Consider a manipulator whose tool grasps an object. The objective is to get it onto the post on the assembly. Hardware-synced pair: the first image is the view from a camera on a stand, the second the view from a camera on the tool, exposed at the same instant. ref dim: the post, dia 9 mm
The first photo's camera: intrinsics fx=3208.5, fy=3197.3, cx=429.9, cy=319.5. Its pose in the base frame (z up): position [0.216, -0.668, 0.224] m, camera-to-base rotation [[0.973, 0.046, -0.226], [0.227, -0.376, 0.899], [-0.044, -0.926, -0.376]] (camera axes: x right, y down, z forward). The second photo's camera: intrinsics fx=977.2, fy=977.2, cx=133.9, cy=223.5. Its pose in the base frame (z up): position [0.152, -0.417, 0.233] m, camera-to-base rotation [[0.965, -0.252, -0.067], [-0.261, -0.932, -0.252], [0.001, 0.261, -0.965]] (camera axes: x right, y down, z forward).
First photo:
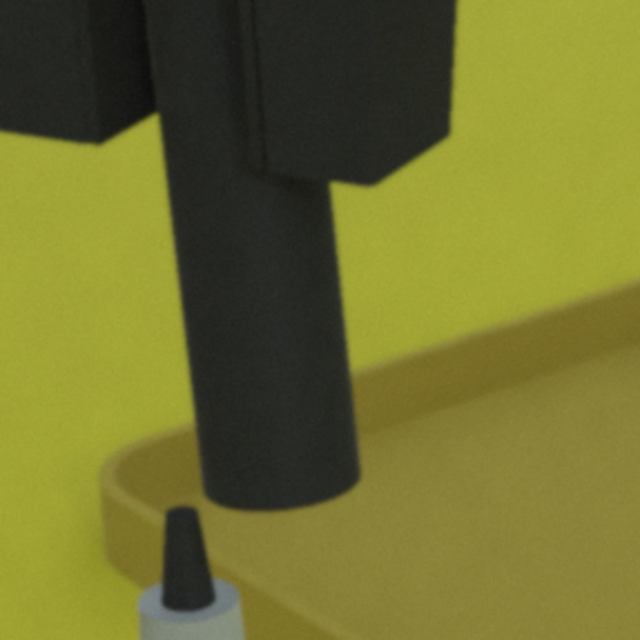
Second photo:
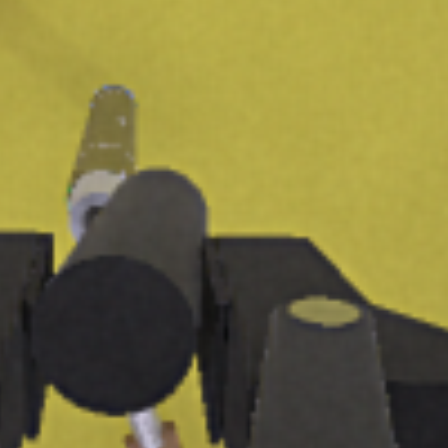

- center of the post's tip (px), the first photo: [181, 513]
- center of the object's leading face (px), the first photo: [282, 486]
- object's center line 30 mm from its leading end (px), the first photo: [241, 119]
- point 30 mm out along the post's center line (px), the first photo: [153, 159]
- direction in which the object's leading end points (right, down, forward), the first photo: [0.09, 0.96, 0.27]
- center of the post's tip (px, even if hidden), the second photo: [96, 237]
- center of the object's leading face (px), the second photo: [157, 217]
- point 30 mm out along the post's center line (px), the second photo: [85, 321]
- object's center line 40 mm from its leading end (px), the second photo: [124, 306]
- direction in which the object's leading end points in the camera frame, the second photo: [0.09, -0.19, 0.98]
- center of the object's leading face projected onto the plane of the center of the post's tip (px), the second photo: [157, 213]
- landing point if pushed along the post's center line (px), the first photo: [284, 513]
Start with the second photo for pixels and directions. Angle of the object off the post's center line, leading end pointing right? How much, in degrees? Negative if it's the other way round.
5
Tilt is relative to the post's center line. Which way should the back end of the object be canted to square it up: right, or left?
It should be canted right.
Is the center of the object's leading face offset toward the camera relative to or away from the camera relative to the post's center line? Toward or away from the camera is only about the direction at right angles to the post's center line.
toward
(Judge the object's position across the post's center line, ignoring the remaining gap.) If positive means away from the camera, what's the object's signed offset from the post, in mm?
-3 mm
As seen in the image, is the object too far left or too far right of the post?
Too far right
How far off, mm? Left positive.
-8 mm
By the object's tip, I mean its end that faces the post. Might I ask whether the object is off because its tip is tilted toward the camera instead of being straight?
No
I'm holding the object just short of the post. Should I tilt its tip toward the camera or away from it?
Toward the camera.
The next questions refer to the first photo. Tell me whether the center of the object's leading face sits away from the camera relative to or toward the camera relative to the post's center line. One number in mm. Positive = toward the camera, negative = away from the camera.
2
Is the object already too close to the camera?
Yes
